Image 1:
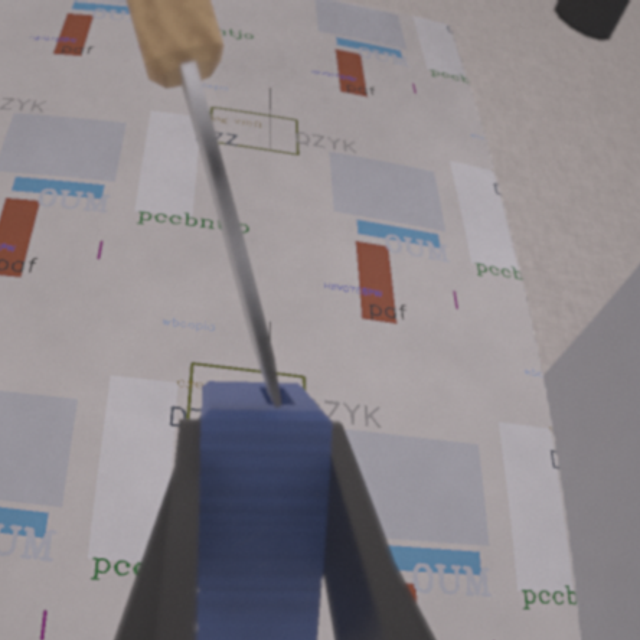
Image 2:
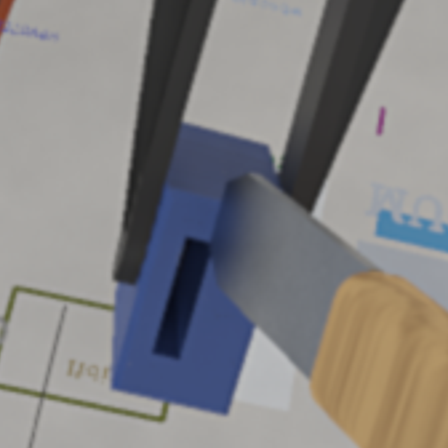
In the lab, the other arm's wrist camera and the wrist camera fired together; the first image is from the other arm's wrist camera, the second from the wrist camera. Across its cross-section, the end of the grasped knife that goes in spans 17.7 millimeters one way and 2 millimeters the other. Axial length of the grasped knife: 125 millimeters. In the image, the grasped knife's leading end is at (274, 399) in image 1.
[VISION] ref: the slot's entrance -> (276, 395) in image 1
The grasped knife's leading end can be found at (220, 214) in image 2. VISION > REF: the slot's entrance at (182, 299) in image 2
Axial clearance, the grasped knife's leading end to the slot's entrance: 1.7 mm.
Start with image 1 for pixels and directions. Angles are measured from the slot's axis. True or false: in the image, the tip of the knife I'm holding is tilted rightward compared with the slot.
True
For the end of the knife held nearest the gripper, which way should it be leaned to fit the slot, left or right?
right
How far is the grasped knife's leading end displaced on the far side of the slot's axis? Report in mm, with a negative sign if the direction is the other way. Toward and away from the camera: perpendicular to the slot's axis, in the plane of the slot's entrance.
-16
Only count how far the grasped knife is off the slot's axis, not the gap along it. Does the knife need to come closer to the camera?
No.
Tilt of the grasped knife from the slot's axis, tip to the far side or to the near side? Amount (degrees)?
far side, 6°
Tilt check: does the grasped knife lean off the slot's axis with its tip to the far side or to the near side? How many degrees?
far side, 6°
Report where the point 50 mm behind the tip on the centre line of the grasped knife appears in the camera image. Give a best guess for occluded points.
(189, 78)
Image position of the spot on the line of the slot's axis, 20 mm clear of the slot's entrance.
(279, 279)
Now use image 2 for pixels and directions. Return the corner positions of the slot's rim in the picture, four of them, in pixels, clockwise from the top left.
(185, 235), (214, 243), (179, 360), (151, 353)
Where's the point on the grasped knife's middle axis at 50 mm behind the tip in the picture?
(355, 335)
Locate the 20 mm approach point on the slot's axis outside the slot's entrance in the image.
(185, 349)
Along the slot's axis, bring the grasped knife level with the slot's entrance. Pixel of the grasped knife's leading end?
(220, 211)
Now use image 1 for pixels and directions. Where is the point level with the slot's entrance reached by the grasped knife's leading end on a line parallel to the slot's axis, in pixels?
(274, 410)
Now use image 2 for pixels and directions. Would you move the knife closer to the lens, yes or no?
No
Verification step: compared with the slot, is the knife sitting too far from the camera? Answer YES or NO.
NO
